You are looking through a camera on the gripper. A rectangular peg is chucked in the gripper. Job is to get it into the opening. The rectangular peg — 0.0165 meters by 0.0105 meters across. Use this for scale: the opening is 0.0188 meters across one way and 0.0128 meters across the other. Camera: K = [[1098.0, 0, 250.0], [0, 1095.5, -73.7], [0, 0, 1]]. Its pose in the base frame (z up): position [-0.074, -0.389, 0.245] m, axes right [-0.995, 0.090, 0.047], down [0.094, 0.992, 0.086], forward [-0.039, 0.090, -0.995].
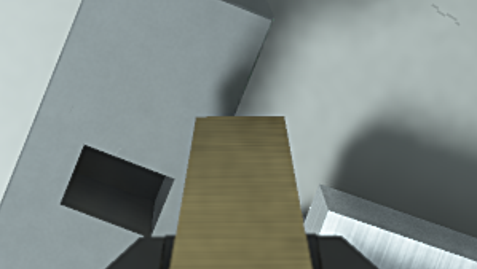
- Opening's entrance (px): (117,191)
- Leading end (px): (240,144)
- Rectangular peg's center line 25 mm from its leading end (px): (240,183)
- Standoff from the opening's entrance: 7.8 mm
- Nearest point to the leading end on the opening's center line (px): (114,205)
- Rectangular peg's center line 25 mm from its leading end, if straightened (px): (246,187)
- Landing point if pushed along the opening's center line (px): (238,132)

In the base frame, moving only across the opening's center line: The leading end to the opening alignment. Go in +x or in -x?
+x

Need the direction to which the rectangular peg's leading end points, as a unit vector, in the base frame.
[-0.03, 0.03, -1.00]

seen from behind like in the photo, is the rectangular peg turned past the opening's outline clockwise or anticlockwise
anticlockwise

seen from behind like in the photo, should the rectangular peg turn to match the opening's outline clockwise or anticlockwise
clockwise

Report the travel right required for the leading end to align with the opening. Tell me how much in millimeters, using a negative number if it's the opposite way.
-22.8

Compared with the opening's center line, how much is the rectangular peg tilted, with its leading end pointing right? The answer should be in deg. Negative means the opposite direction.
2

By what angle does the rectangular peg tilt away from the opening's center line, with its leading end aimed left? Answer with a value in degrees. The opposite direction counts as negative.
-2

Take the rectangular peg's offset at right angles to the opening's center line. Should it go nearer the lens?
No

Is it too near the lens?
Yes

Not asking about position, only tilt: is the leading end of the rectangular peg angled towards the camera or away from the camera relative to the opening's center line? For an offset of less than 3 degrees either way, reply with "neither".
neither
